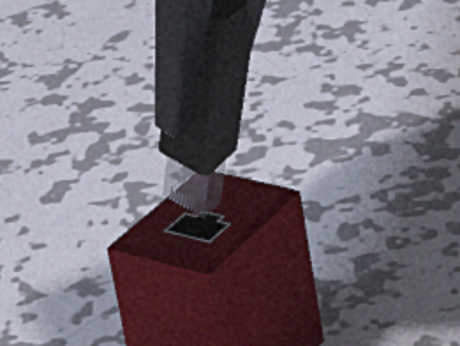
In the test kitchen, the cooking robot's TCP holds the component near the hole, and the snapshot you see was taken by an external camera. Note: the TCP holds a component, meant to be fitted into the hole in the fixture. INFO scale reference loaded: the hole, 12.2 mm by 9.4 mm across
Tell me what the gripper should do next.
Tilt the component's top 13° left and 15° farther from the camera, pivoting on its tip. Shift the component 1 mm closer to the camera. Then guide it straight in.
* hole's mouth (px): (197, 227)
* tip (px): (191, 199)
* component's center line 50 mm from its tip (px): (213, 27)
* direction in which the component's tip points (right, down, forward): [-0.14, 0.85, 0.50]
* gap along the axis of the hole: 7 mm
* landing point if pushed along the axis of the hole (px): (195, 224)
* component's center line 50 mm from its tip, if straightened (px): (155, 2)
